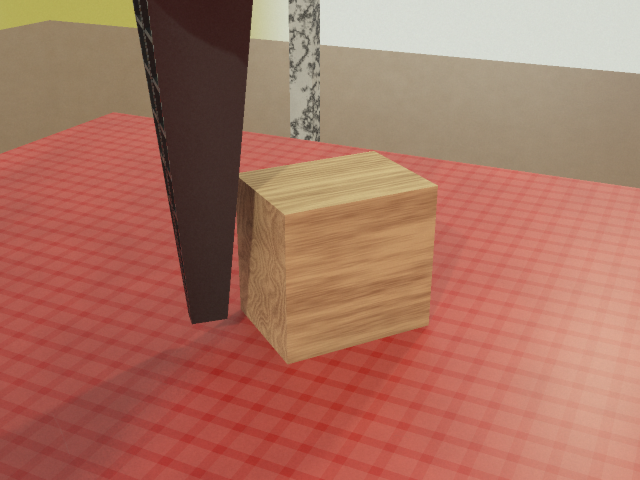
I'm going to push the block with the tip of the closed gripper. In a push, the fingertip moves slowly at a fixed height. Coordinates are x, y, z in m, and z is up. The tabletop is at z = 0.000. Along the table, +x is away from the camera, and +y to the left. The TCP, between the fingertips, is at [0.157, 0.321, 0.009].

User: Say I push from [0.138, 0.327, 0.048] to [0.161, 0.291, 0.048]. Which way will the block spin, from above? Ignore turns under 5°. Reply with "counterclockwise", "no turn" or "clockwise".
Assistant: no turn
